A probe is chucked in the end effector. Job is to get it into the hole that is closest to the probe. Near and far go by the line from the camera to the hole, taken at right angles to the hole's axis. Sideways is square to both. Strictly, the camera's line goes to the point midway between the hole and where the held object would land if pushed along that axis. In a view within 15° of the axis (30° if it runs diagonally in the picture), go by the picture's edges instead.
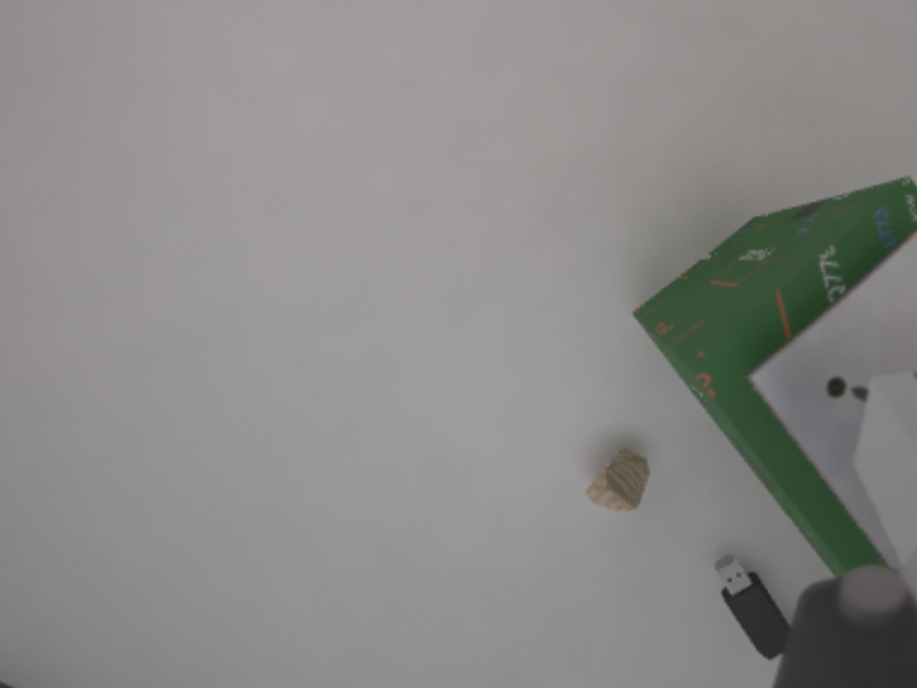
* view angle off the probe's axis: 28°
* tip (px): [851, 388]
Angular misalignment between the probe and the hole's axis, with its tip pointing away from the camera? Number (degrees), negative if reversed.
-4
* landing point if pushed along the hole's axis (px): [832, 380]
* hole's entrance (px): [837, 387]
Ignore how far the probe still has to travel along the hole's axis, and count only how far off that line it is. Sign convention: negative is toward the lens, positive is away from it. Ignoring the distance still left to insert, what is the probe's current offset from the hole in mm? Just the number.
-1.3
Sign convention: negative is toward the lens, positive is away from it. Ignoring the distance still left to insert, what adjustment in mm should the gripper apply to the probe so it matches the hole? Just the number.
1.3
